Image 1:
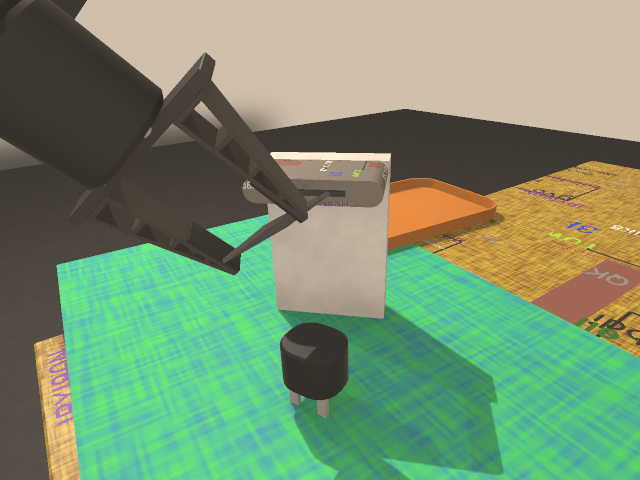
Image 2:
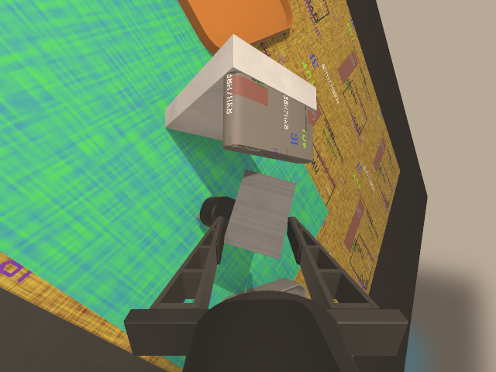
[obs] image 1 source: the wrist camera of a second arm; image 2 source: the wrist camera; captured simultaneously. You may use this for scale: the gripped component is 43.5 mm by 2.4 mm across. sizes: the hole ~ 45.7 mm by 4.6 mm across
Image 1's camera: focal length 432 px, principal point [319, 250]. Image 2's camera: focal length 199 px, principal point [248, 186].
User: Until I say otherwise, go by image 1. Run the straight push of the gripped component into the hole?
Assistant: No. Tilt the gripped component's tail end 21° right, pivoting on its leading end. Turn it 39° clockwise, as seen from its tail end. Shift the gripped component 0.001 m left and 0.006 m up in the image. Then push it straight in.
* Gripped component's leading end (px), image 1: [307, 209]
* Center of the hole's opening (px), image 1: [311, 192]
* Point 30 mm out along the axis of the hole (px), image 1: [300, 208]
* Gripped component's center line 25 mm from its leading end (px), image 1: [283, 222]
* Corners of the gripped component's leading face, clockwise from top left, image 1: [286, 223], [328, 190], [330, 194], [288, 226]
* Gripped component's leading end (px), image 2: [270, 176]
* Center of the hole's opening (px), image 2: [274, 156]
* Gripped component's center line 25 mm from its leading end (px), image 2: [263, 204]
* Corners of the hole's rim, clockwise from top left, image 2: [251, 152], [255, 151], [294, 159], [290, 160]
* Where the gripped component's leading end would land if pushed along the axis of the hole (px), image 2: [270, 157]
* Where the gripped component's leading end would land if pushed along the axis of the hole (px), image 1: [312, 201]
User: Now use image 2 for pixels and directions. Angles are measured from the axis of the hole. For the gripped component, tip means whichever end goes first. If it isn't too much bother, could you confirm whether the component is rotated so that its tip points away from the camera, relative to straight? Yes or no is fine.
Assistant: Yes
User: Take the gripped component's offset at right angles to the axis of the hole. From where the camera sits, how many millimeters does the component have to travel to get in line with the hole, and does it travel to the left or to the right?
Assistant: 4 mm, to the right
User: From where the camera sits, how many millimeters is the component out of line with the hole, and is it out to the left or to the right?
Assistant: 4 mm, to the left
